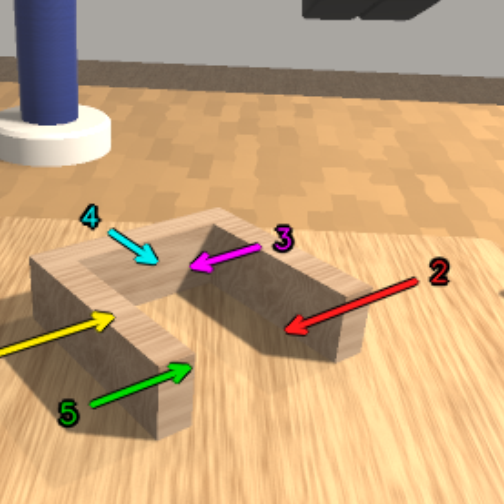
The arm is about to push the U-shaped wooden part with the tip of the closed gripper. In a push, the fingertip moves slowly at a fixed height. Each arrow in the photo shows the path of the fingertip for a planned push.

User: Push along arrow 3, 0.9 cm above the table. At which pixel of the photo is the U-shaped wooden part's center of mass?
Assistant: (177, 292)

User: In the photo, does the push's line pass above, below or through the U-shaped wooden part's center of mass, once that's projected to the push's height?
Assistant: Above it

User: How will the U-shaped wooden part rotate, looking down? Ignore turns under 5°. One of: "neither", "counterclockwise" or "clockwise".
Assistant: counterclockwise
